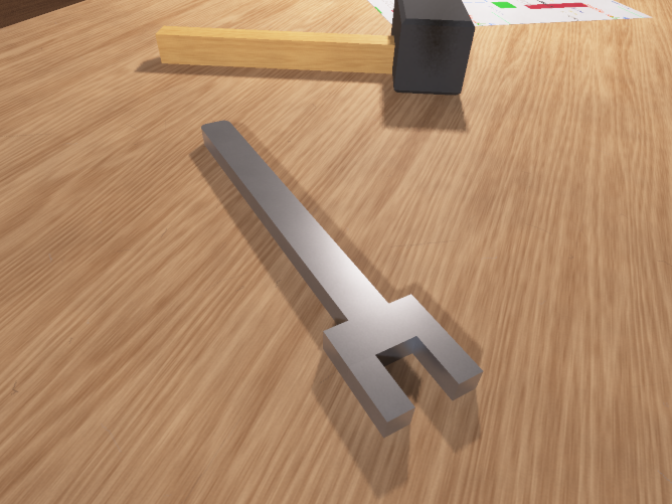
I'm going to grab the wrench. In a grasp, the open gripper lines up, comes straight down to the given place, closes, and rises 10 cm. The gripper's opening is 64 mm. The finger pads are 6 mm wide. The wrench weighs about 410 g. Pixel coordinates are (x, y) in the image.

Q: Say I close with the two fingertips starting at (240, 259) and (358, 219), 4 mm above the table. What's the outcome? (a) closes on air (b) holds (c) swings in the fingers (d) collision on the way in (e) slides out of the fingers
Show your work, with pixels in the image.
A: Way in: clear.
The fingers overlap it by 7 mm from their tips.
Width at the pads: 18 mm
Once gripped, the pads press on it head-on.
Weight: about 410 g
Center of mass: (301, 238), 2 mm horizontally from the middle of where it's gripped
The pads can hold that.
Answer: b
